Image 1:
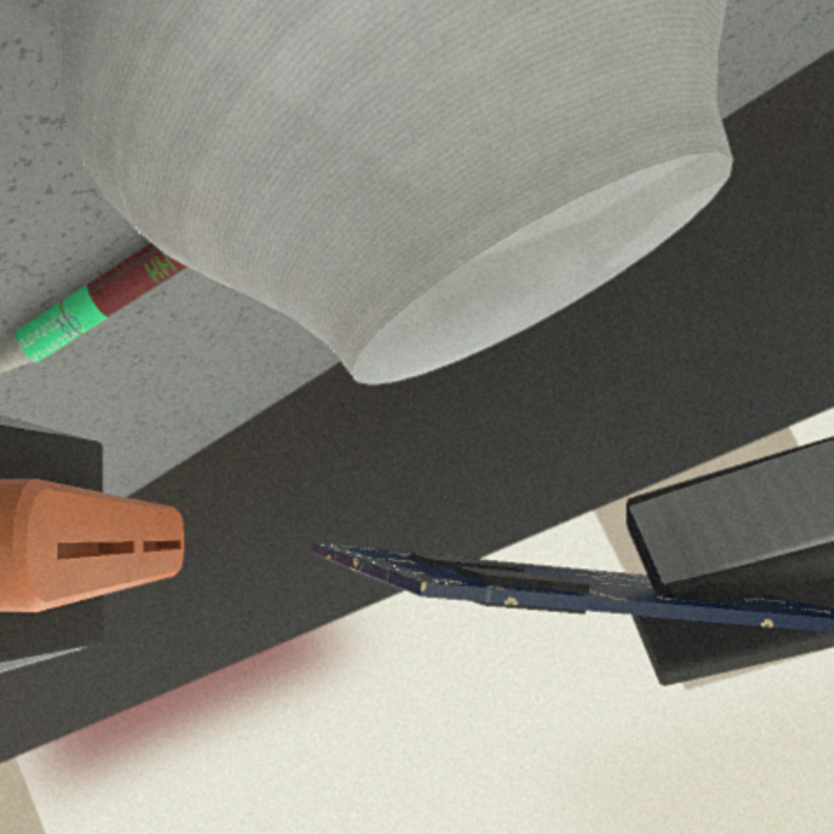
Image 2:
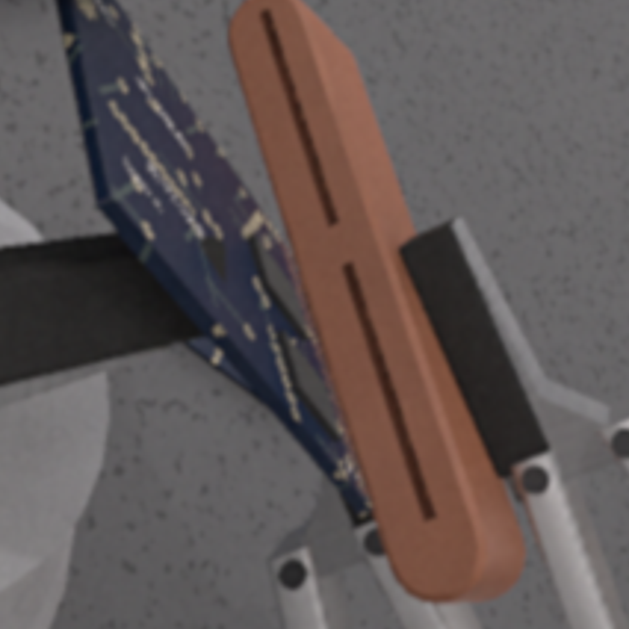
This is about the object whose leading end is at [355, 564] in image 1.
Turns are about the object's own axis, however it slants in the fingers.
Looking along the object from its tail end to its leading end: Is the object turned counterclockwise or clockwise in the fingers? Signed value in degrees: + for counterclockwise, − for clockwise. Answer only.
32
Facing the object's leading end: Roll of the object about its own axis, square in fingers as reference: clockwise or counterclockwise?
clockwise
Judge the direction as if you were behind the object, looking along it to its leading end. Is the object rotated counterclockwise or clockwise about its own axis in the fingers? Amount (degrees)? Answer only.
counterclockwise, 32°
